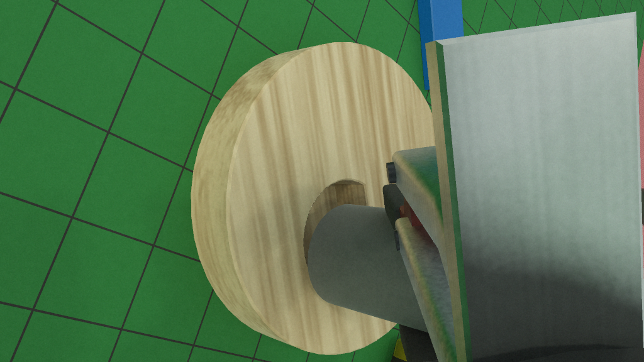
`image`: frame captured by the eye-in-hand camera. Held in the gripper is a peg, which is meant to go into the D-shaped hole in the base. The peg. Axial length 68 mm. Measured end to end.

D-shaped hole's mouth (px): (347, 236)
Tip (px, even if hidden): (342, 253)
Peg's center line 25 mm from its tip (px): (399, 265)
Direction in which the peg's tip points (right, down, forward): [-0.68, -0.04, 0.73]
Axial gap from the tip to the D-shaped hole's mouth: 1.2 mm
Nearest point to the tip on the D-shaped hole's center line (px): (349, 236)
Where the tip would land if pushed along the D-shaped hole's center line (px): (340, 253)
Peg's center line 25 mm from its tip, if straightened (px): (399, 264)
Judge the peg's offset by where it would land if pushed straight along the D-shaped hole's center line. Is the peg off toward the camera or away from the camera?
toward the camera
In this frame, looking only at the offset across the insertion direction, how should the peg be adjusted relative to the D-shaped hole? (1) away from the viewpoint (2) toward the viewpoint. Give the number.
1
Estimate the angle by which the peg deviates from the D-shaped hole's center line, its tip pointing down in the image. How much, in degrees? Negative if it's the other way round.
0
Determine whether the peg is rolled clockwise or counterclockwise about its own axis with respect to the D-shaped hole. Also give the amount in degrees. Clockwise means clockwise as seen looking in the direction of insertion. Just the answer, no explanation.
0°
